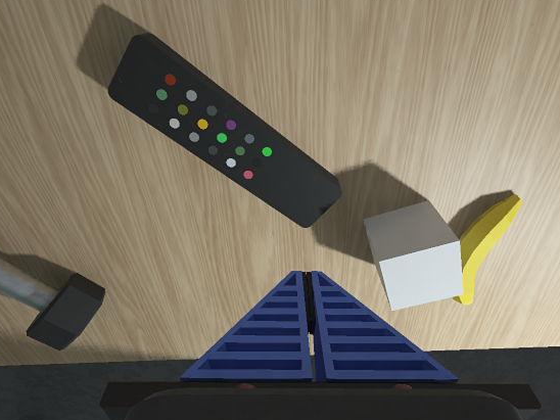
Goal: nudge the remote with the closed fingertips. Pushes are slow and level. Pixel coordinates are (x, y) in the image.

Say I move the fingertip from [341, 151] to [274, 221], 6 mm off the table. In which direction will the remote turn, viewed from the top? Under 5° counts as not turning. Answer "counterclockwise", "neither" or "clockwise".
clockwise
